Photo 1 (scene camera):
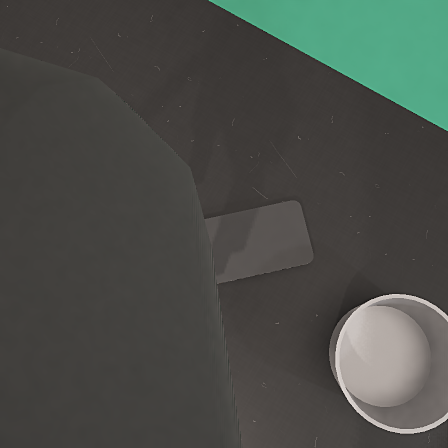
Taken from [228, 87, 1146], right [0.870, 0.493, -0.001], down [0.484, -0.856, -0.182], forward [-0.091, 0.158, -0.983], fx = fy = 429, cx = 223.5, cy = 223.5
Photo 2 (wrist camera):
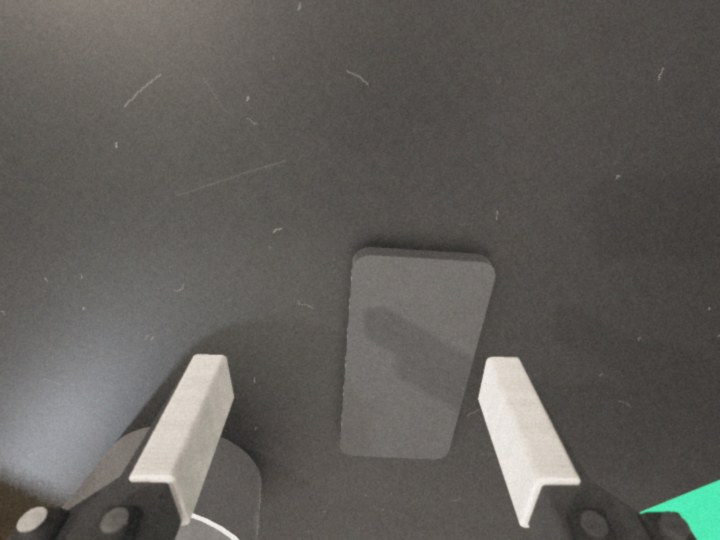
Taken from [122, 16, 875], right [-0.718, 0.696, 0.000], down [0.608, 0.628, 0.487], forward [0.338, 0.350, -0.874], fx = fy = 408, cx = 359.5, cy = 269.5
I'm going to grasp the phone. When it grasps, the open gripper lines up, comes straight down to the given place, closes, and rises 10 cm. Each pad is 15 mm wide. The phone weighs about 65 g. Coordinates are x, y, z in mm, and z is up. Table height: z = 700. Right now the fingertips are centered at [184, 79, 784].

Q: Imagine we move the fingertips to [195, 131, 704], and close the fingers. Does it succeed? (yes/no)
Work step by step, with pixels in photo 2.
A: Open fingertips: [340, 331] and [483, 333]
Their height above the table: 4 mm
Way in: clear.
The fingers overlap it by 4 mm from their tips.
Width at the pads: 68 mm
Once gripped, the pads press on it head-on.
Weight: about 65 g
Center of mass: [406, 368], 24 mm horizontally from the middle of where it's gripped
The pads can hold that.
Answer: yes
